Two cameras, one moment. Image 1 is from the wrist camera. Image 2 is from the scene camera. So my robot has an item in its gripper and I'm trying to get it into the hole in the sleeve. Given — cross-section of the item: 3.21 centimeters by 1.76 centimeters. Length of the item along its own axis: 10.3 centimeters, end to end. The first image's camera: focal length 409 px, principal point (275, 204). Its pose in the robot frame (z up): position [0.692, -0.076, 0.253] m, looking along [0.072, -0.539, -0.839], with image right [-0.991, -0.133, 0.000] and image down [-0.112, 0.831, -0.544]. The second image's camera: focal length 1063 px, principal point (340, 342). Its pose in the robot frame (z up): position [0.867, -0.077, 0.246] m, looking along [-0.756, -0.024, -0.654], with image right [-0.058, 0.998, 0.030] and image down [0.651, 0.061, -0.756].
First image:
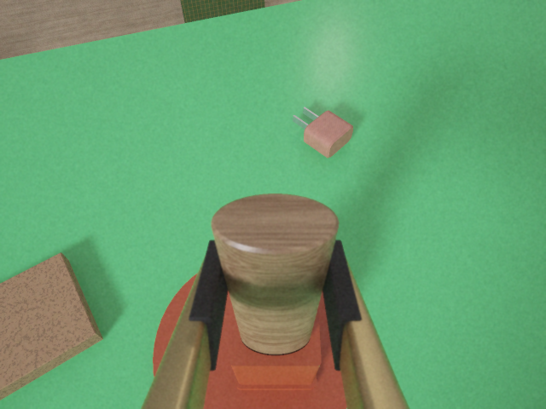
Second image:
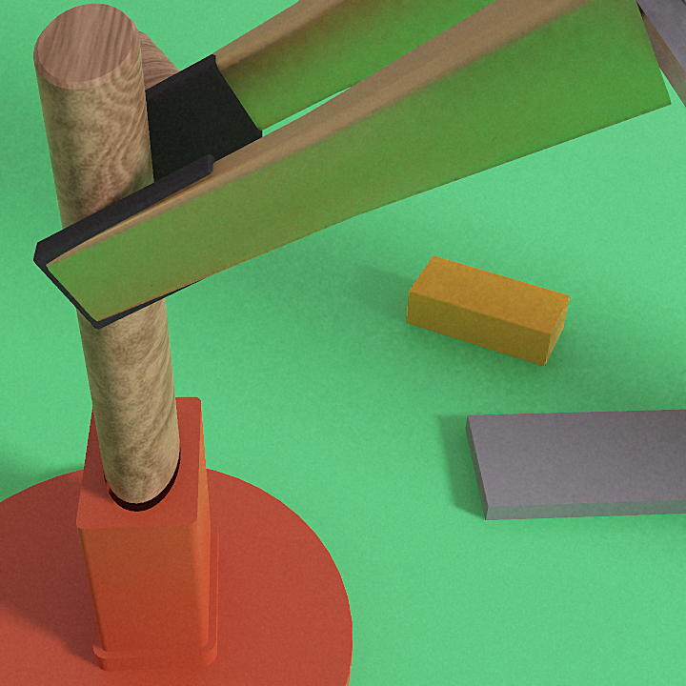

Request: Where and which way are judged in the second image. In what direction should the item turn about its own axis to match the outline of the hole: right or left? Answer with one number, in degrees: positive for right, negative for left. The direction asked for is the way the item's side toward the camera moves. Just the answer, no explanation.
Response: 0.0
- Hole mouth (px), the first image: (275, 335)
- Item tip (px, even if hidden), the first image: (275, 334)
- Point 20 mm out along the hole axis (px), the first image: (275, 322)
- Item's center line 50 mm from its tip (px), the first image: (275, 296)
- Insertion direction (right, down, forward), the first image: [0.00, 0.54, 0.84]
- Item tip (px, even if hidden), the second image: (141, 453)
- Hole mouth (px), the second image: (142, 458)
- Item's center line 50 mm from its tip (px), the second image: (119, 284)
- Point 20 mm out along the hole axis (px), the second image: (134, 397)
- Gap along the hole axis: 1.8 mm
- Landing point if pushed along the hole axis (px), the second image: (142, 458)
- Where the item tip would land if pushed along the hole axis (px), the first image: (275, 335)
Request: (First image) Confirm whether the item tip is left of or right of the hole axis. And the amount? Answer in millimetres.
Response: 0.0 mm
